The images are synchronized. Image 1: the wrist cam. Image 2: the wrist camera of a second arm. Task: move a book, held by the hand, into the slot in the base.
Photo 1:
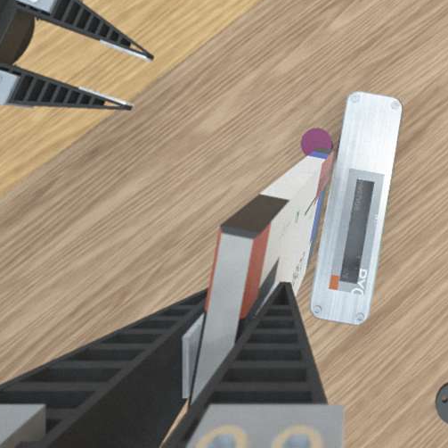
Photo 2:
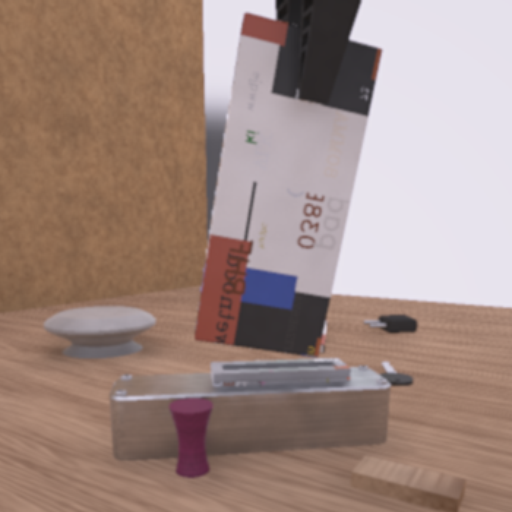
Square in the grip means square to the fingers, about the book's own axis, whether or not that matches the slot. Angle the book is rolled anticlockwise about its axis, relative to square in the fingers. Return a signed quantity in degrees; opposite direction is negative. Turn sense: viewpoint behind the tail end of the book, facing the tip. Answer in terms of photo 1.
-11
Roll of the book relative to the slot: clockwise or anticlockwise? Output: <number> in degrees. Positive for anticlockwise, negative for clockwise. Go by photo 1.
-1
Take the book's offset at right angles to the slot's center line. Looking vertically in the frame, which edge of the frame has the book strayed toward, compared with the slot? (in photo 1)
The top edge
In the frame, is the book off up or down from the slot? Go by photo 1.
up
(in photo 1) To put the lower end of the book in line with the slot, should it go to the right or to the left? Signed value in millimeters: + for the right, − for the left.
+21.5
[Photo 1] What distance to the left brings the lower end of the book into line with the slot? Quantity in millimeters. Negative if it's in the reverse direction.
-21.5
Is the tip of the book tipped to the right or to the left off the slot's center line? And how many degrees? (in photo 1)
2° right
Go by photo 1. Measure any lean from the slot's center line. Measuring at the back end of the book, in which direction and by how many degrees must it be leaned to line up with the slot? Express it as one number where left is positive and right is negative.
-2°
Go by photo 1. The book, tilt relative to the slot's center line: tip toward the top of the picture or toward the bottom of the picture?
up
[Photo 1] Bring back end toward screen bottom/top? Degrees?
Toward screen top, 10°
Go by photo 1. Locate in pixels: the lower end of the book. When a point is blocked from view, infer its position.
[317, 198]
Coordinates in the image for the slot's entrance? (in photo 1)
[357, 230]
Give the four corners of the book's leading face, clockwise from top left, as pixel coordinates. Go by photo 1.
[321, 147], [332, 149], [313, 248], [302, 246]
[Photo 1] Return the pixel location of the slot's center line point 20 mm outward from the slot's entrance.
[356, 237]
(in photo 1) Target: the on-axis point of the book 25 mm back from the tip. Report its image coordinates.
[308, 212]
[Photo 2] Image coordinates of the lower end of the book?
[256, 347]
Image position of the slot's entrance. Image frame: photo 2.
[279, 365]
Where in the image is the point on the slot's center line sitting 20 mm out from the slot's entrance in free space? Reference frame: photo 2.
[280, 326]
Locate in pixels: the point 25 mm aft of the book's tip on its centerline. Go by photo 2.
[266, 292]
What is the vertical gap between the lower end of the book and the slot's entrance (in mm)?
15.5
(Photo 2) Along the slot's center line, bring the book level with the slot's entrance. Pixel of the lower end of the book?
[256, 380]
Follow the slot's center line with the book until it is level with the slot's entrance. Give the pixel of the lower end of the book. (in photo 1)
[320, 195]
